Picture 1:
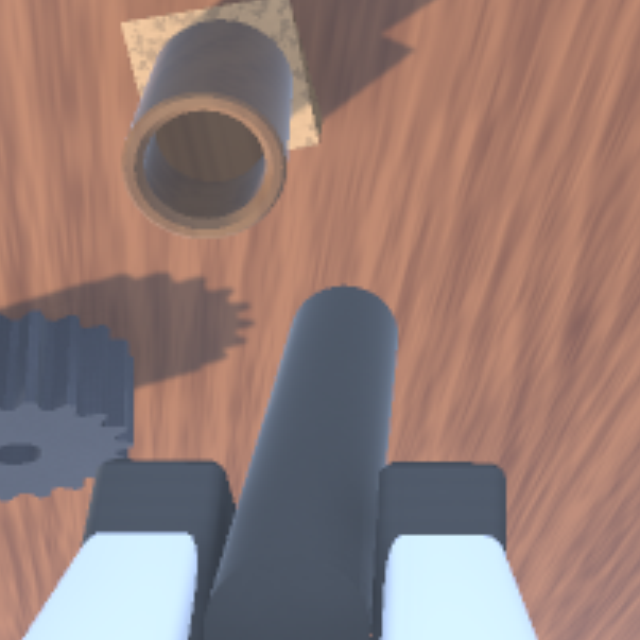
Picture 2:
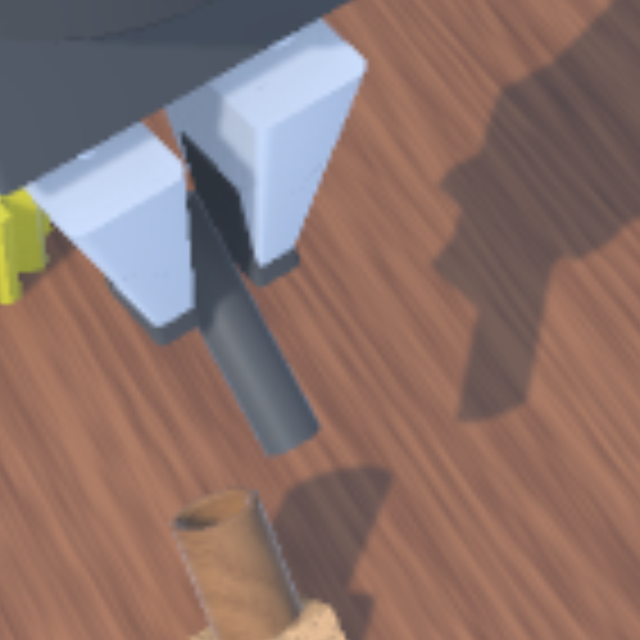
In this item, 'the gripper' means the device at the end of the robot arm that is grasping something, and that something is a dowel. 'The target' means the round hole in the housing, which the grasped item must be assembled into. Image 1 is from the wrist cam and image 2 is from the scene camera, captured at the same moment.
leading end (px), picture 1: (344, 336)
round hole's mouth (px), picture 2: (213, 509)
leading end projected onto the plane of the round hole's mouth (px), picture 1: (343, 284)
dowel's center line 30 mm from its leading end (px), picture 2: (208, 282)
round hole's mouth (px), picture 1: (204, 168)

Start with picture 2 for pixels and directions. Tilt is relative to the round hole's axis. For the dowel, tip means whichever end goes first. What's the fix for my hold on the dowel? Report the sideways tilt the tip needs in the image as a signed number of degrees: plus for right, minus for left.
-7°

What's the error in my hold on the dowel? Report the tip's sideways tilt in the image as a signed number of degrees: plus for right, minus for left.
7°

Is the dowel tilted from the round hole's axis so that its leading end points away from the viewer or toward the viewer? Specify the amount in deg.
toward, 7 deg

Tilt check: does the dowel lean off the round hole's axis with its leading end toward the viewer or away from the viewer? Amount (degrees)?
toward, 7 deg
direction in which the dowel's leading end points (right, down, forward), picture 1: [-0.05, -0.19, 0.98]

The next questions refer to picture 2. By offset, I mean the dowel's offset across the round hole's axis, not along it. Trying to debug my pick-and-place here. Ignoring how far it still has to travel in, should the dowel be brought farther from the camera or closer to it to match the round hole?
Farther

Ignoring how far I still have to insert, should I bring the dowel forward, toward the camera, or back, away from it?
I should bring it back.
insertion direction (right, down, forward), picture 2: [0.31, 0.86, 0.41]
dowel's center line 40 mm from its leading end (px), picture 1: (295, 590)
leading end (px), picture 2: (293, 440)
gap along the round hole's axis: 9.9 mm
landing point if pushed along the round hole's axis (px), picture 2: (313, 492)
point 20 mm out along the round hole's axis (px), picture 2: (172, 405)

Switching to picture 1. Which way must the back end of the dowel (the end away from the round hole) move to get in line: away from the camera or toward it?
Away from the camera

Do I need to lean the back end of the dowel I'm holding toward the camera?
No.
